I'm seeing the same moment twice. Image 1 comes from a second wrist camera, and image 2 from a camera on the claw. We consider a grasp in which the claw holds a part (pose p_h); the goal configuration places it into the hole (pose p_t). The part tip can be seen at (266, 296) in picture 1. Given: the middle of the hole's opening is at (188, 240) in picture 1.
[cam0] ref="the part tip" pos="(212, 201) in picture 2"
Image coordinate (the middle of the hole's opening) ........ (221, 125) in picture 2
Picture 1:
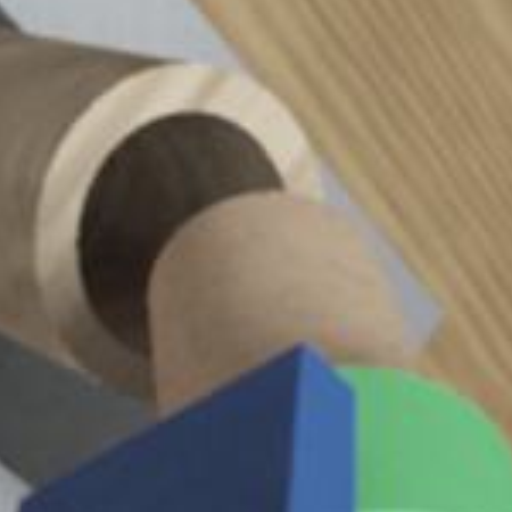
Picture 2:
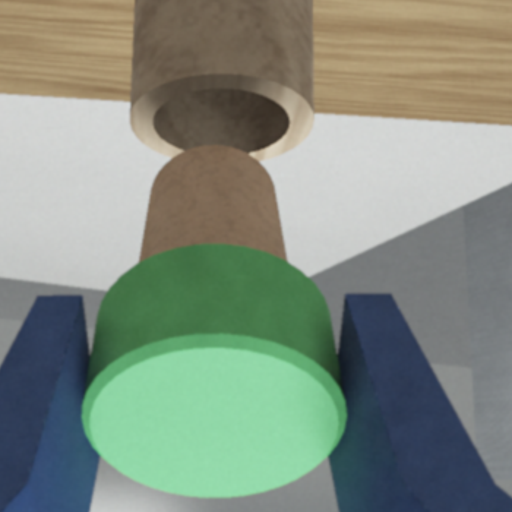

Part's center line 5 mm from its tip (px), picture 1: (274, 332)
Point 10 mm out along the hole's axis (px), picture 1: (246, 260)
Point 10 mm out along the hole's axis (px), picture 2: (220, 183)
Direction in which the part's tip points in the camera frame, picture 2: [0.02, -0.73, 0.69]
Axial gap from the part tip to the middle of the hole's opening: 14 mm
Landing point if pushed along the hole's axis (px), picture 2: (214, 119)
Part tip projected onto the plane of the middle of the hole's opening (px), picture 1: (183, 266)

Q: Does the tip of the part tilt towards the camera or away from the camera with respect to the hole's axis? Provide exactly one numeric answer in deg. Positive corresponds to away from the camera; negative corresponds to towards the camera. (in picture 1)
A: 14

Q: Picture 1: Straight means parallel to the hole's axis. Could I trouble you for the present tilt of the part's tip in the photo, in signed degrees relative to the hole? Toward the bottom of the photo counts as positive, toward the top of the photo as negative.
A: -30°

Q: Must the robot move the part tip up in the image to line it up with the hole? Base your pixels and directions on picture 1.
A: Yes

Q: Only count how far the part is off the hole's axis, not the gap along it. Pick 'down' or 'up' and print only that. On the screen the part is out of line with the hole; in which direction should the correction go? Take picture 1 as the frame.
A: up

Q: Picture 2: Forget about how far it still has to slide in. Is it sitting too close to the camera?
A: Yes

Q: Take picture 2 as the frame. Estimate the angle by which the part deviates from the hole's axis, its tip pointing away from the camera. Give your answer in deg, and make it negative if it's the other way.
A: 32

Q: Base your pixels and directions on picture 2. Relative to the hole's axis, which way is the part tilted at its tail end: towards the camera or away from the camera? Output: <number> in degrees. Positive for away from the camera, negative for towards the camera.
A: -32
